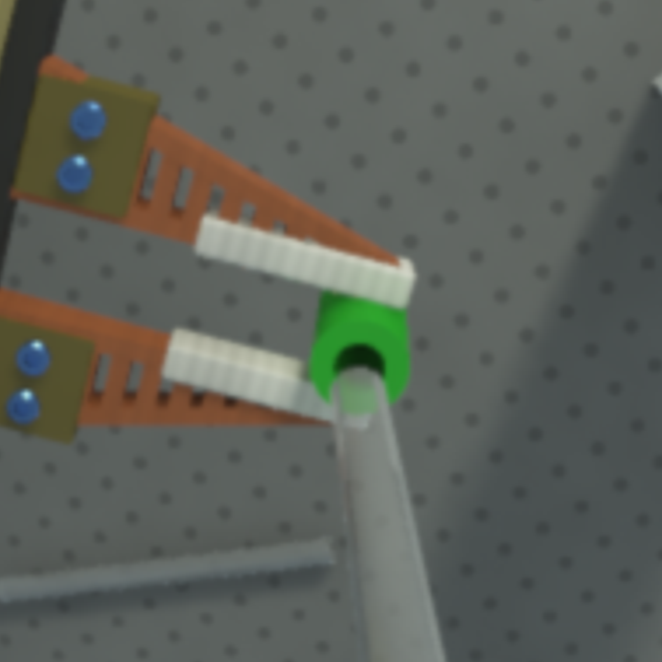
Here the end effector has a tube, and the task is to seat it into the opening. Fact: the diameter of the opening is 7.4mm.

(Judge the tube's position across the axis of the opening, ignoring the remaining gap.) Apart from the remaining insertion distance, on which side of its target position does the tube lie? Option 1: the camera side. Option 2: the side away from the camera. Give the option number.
1
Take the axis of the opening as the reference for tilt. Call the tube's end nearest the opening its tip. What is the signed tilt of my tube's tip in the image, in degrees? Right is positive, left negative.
-4°
